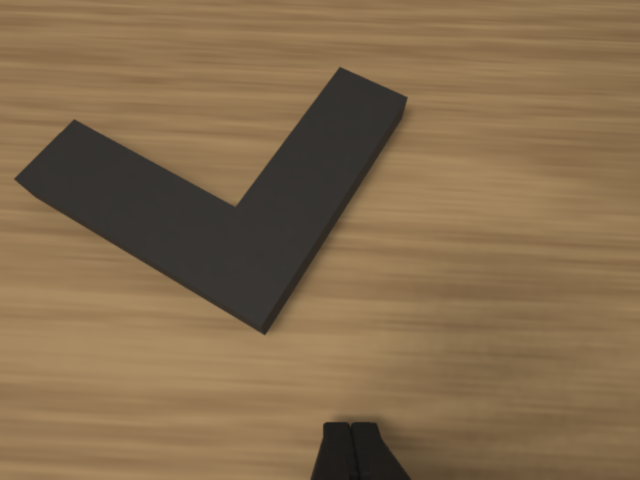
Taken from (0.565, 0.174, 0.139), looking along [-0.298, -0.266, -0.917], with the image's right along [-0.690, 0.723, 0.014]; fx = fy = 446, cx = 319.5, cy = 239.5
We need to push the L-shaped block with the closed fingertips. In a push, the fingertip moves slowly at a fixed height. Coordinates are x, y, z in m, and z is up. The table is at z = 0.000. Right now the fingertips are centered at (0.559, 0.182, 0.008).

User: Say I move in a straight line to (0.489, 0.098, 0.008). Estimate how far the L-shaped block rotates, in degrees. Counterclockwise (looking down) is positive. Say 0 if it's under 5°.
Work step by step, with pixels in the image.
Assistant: The push goes from (350, 436) to (306, 113).
In the image, it goes mostly up.
The center of mass is at (234, 194).
The push's line passes right of the center of mass.
Pushing up, right of the center of mass, turns it counterclockwise.
Answer: 27

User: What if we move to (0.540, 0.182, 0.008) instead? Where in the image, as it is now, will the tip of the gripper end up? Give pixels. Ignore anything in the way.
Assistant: (393, 385)

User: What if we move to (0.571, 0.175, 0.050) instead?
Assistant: (290, 464)
